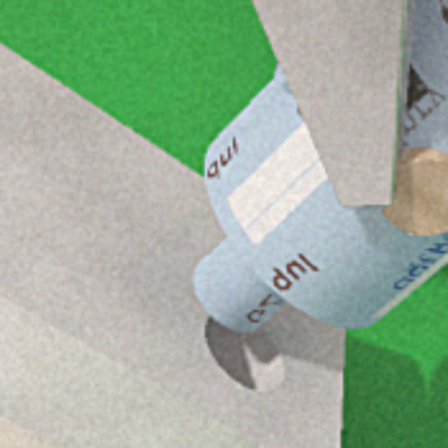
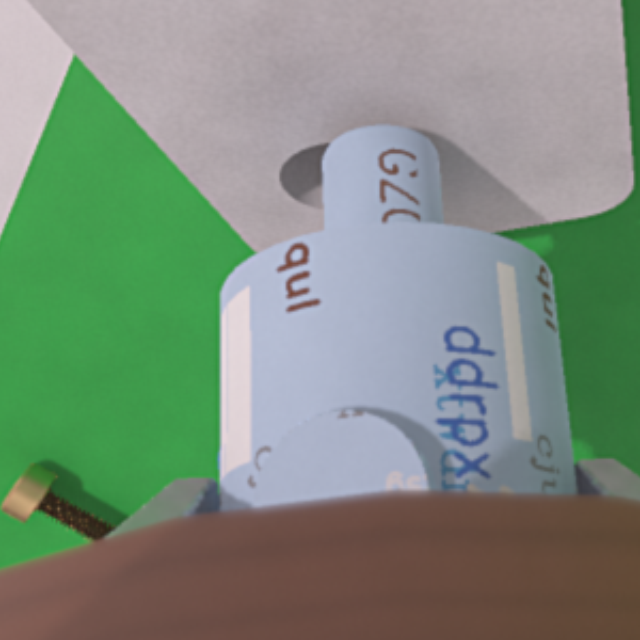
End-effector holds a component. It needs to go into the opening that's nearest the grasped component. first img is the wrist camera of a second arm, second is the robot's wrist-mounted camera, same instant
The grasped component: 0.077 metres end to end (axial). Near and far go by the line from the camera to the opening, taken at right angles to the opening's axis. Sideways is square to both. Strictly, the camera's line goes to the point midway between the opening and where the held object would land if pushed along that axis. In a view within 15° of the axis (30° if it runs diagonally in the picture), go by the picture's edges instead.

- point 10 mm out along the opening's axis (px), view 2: (343, 236)
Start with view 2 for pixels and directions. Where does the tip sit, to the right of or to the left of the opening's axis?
right
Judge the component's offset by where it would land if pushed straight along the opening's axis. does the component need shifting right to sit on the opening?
no
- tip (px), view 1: (225, 298)
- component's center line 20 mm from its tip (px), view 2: (387, 284)
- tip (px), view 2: (380, 156)
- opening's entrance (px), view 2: (341, 178)
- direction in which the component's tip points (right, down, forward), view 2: [-0.06, -0.95, 0.31]
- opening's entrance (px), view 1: (244, 351)
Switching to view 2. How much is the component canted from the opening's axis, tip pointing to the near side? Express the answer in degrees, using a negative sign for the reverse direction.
2
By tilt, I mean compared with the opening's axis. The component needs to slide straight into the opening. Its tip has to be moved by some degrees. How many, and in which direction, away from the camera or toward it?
2 degrees, away from the camera.
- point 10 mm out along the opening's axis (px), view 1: (276, 321)
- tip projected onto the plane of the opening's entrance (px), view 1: (218, 305)
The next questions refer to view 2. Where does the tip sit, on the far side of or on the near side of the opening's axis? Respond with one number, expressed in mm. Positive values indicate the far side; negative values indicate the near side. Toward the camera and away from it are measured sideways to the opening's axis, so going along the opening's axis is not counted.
-9.1
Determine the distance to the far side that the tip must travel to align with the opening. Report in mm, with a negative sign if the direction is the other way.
9.1
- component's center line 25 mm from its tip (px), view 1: (309, 220)
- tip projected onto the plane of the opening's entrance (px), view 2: (379, 142)
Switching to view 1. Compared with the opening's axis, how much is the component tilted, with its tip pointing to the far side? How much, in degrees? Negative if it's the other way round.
-1
